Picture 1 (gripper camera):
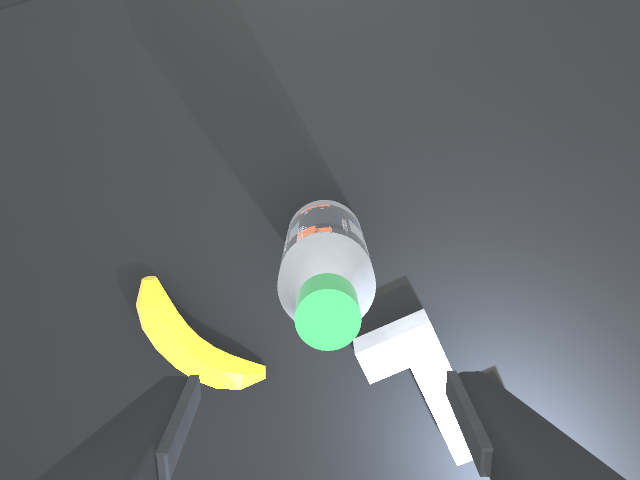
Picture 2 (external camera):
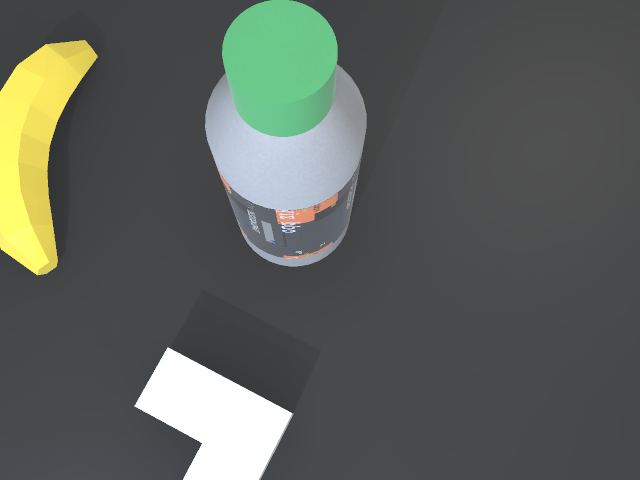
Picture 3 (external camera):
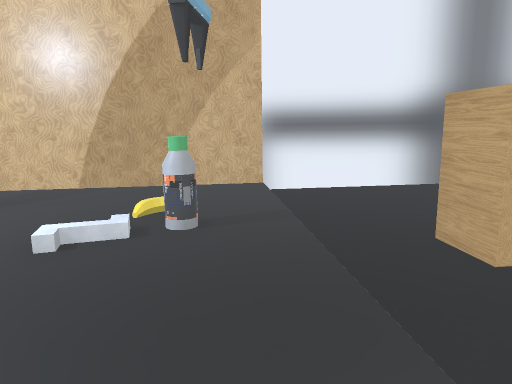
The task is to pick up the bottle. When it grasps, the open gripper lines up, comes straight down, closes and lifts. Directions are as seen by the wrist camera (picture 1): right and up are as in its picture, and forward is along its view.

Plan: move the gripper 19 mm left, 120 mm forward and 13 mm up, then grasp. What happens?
A finger hits the bottle on the way in.

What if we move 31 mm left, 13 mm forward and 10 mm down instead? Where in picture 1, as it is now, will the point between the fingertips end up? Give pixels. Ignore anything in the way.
(204, 411)

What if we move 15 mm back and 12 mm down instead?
(323, 459)
